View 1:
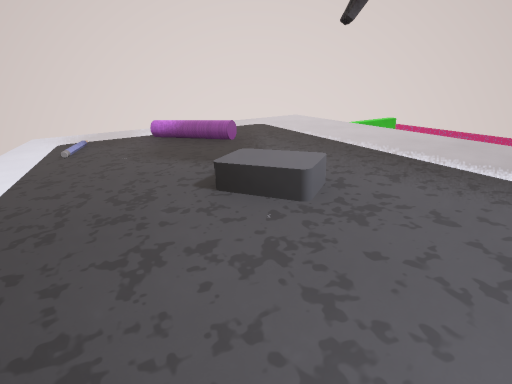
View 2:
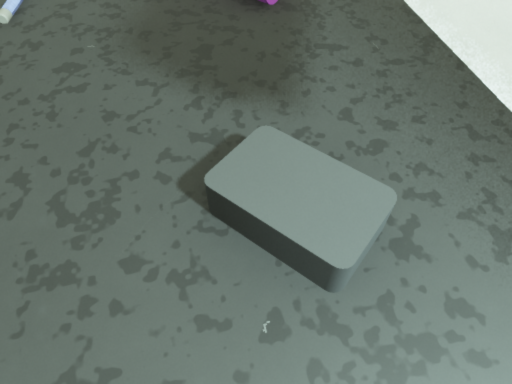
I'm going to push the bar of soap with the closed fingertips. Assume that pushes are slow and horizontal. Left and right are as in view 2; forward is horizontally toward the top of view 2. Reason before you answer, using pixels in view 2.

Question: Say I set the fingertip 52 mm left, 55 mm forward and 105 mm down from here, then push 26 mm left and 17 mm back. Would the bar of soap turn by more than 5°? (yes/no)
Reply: Center of mass: (296, 201)
Path: (296, 132) to (249, 153)
Looking along the push, its line passes 42 mm right of the center of mass.
Pushing on the right turns it counterclockwise.
Answer: yes
